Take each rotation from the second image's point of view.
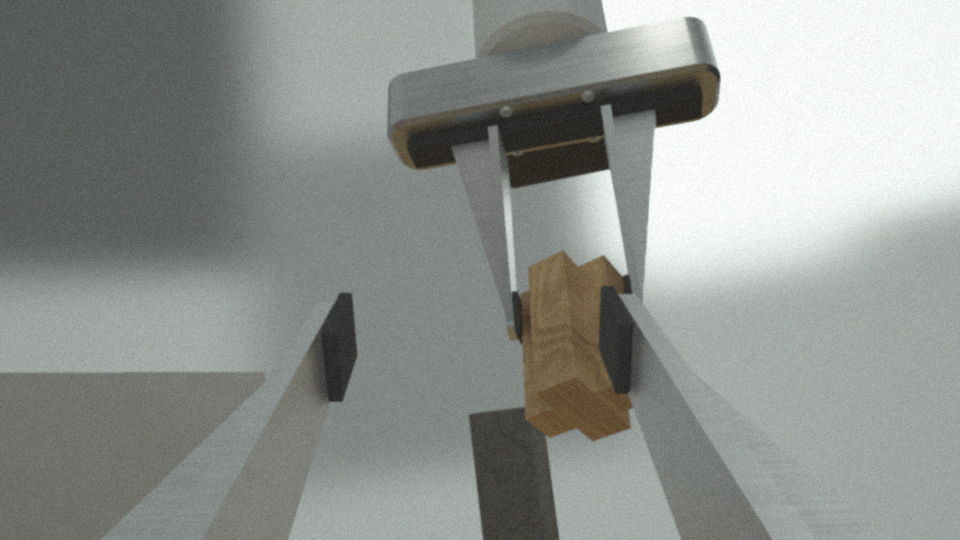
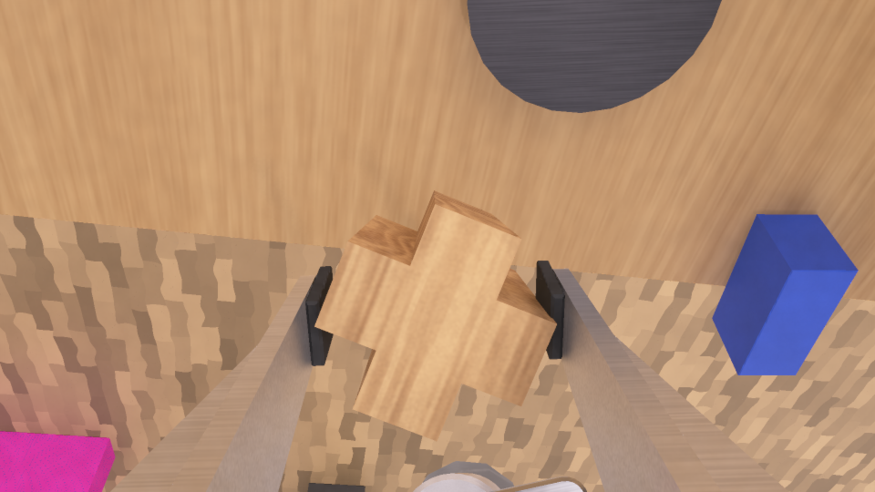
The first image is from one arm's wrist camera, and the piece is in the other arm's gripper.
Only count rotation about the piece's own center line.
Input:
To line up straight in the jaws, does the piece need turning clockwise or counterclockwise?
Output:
counterclockwise

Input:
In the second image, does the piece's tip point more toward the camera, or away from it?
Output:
away
